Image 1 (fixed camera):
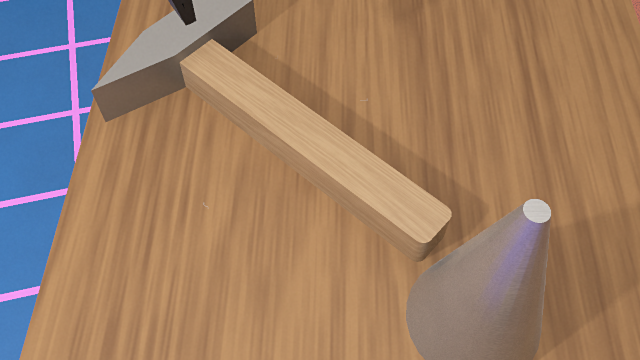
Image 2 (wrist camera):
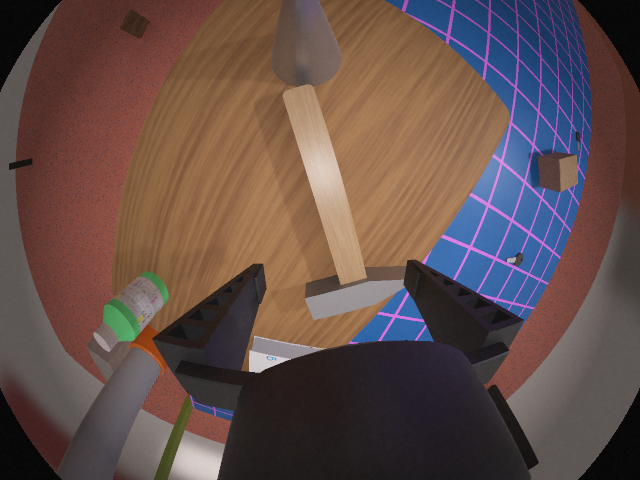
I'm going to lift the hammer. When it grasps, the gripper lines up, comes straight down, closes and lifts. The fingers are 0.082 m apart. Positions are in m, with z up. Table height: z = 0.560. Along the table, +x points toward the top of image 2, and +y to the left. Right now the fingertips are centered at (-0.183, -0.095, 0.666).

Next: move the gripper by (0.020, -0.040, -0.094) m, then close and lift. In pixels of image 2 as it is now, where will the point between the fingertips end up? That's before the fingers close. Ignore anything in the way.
(370, 207)

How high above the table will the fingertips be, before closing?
0.012 m

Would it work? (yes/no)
no

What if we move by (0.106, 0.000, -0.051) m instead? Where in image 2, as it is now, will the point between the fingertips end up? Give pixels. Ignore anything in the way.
(332, 102)

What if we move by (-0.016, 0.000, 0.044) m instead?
(343, 354)

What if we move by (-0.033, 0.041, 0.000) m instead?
(271, 319)

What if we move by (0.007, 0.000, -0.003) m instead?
(336, 262)

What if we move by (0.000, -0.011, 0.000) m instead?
(356, 275)

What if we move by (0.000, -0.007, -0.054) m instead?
(340, 241)

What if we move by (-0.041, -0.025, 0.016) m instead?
(376, 343)

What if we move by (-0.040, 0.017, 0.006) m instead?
(308, 333)
